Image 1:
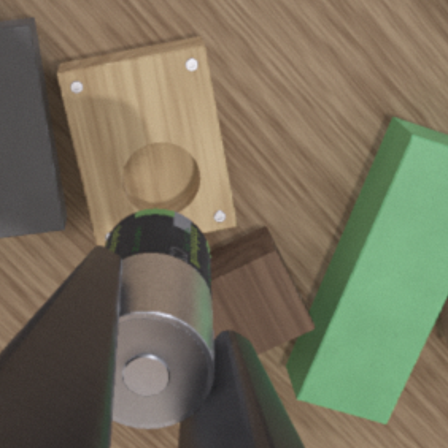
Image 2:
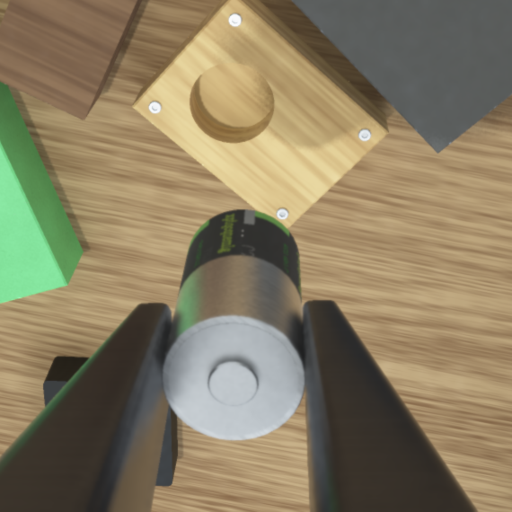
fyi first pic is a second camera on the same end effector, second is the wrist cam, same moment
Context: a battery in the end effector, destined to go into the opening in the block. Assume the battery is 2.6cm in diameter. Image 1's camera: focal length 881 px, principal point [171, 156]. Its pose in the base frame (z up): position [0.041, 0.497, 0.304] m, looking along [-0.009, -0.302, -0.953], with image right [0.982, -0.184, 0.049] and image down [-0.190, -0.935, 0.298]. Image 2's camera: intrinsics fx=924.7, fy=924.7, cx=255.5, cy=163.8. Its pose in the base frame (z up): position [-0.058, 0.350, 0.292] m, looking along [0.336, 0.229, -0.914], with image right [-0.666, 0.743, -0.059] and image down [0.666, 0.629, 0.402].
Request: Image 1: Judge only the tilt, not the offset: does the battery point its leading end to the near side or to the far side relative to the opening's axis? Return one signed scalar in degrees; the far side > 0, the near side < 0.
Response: -2
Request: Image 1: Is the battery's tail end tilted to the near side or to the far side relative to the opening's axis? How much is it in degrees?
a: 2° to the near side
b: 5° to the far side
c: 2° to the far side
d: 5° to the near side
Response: c
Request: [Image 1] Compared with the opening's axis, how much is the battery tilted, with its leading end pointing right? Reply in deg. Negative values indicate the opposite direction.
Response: 4
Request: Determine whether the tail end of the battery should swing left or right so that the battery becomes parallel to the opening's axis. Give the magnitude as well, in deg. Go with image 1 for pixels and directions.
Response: right, 4°
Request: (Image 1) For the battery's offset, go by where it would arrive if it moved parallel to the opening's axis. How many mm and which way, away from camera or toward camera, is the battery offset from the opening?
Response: 11.0 mm toward the camera.
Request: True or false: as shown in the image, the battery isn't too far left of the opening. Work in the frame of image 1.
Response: False
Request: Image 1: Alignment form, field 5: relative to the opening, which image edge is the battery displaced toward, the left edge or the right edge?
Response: Left edge
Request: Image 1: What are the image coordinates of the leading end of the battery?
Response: [156, 256]
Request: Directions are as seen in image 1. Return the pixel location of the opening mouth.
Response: [161, 179]
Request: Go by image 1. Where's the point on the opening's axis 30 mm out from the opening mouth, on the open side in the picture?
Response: [165, 210]
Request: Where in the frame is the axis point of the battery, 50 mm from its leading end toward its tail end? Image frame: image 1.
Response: [146, 372]
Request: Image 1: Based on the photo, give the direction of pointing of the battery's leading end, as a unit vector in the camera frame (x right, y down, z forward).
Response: [0.02, -0.33, 0.94]
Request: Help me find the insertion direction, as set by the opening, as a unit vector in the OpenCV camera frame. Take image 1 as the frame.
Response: [-0.05, -0.30, 0.95]
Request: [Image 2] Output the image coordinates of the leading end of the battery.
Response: [243, 260]
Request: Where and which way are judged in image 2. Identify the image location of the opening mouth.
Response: [231, 103]
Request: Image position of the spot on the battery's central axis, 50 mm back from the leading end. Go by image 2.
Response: [233, 380]
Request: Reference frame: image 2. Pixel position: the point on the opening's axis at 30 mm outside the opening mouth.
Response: [223, 139]
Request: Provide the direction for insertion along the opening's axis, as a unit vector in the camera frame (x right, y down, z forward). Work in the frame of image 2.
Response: [0.06, -0.40, 0.91]
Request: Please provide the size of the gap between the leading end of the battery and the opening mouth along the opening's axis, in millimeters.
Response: 89.3 mm
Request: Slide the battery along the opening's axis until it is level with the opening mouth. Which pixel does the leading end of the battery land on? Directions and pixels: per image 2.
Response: [263, 121]
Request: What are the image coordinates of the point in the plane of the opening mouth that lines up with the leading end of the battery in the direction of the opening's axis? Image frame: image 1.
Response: [148, 150]
